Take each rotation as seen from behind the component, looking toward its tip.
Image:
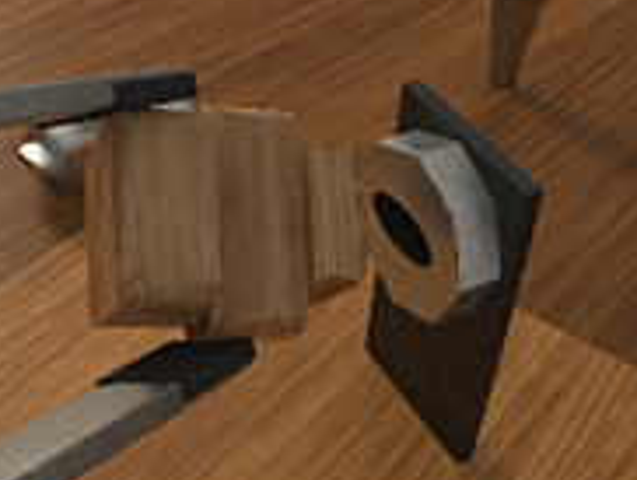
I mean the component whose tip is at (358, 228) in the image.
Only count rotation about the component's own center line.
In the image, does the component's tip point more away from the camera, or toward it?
Away
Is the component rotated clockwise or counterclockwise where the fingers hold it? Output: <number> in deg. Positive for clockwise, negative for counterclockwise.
-16
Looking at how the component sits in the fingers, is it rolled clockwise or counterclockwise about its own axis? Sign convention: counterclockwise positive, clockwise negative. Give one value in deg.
16
